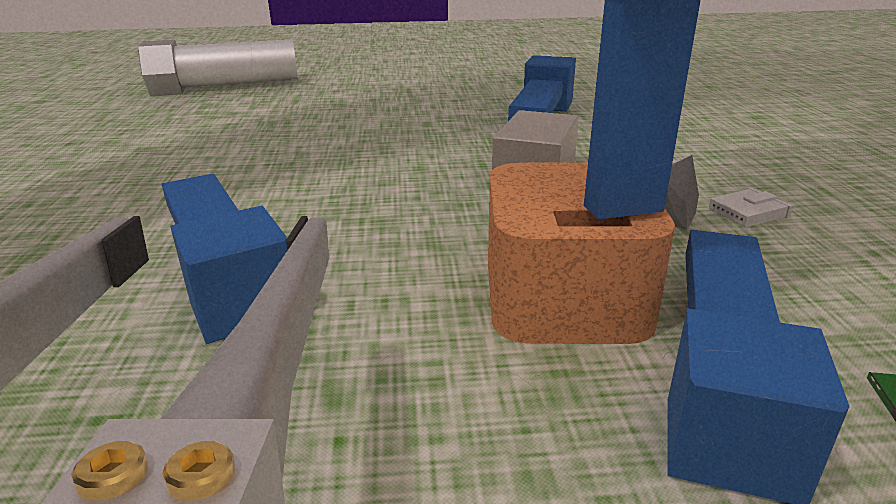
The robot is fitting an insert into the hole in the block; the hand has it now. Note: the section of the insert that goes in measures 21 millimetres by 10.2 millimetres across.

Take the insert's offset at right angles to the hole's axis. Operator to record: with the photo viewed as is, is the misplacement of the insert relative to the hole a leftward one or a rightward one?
Rightward

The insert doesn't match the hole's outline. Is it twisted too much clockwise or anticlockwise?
anticlockwise

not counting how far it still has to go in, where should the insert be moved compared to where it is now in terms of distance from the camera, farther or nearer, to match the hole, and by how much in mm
nearer, 5.0 mm

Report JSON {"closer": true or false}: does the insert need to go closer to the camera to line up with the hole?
{"closer": true}

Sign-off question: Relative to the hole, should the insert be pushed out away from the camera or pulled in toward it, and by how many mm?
In toward the camera, 5.0 mm
